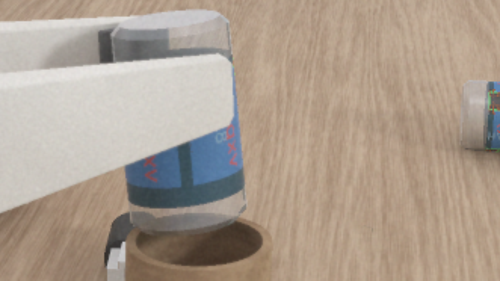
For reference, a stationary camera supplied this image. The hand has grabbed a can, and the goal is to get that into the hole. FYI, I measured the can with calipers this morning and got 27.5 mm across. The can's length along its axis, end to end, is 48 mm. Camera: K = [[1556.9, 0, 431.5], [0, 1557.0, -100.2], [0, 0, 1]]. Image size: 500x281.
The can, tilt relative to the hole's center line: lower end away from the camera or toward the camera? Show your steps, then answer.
If it were straight, the can would be seen about 68° from end-on
It's seen about 73° from end-on
Its rear end leans 73 - 68 = 5° away from the camera, so its lower end points toward the camera
Final answer: Toward
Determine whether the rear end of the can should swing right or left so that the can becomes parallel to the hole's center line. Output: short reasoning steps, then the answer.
Lower end at [189, 220]
30 mm back along its center line: [177, 96]
If it were straight, that would be at [193, 98]
The difference has a component of 16.4 px left
At about 4.32 px/mm, that's 16.4 / 4.32 = 3.8 mm
Its rear end leans asin(3.8 / 30) = 7° that way, so its lower end points right
Final answer: Right
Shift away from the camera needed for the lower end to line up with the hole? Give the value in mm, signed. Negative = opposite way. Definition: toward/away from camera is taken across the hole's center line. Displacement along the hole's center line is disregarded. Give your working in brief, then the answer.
Lower end at [189, 220], hole at [199, 240]
Gap along the axis ≈ 2.7 mm
Pushed straight in, it lands at [189, 231]
Its miss has a component of 9.1 px away from the camera
Scale that way ≈ 1.68 px/mm
Offset = 9.1 / 1.68 = 5.4 mm
Final answer: -5.4
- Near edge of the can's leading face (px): [188, 235]
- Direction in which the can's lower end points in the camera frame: [0.08, 0.99, 0.10]
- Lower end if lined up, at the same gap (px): [200, 229]
